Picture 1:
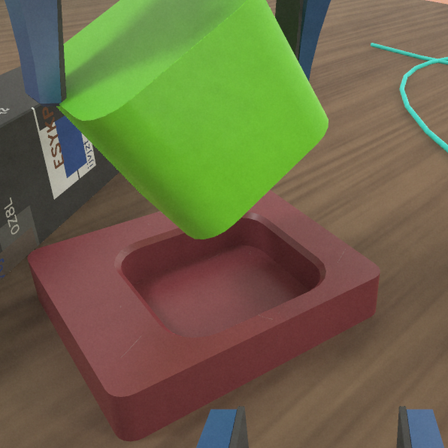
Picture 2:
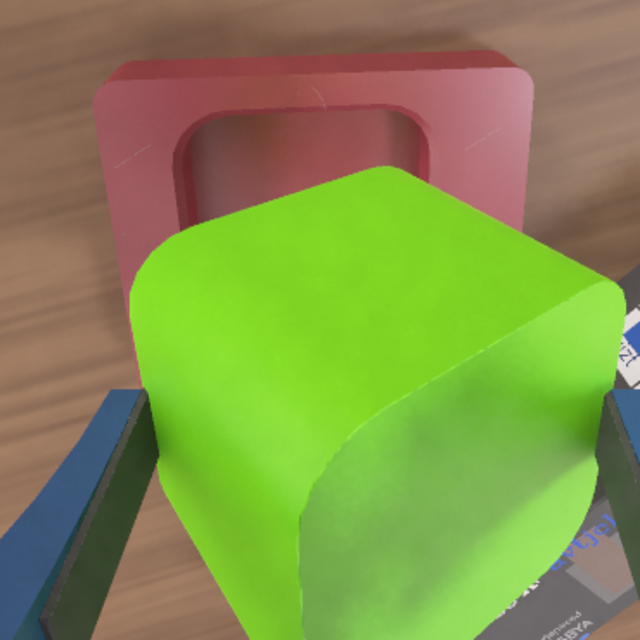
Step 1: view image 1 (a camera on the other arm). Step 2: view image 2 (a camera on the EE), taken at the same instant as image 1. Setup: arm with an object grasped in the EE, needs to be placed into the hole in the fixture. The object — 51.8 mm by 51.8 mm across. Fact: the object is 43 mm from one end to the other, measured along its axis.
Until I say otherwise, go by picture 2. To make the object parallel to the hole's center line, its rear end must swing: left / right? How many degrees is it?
30 degrees left
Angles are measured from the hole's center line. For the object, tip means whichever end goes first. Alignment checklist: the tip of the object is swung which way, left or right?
left
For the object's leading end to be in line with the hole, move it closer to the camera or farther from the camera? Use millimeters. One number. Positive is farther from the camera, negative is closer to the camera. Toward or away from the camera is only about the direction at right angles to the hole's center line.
1.8
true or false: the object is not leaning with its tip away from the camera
true
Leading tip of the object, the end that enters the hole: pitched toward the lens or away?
Toward the lens
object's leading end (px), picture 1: [228, 152]
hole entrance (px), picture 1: [220, 264]
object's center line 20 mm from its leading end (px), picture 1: [191, 102]
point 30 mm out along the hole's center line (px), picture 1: [215, 184]
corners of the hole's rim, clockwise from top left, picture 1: [109, 253], [247, 207], [334, 275], [182, 344]
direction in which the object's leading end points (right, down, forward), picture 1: [0.37, 0.61, 0.70]
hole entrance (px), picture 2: [312, 228]
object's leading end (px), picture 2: [298, 331]
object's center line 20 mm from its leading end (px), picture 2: [369, 400]
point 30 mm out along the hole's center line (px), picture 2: [319, 304]
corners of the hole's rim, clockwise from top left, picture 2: [175, 120], [432, 109], [427, 318], [201, 338]
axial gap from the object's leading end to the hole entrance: 40.3 mm
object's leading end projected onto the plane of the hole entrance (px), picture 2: [294, 222]
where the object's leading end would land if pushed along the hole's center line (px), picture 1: [233, 262]
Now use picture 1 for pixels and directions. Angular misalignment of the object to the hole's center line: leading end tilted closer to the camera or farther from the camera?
farther
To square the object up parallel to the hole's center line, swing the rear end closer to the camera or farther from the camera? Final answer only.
farther
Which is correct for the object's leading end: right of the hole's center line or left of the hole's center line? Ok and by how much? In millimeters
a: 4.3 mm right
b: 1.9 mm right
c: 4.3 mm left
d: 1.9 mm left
a
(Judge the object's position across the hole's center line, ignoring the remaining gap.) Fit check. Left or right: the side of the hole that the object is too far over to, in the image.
Right
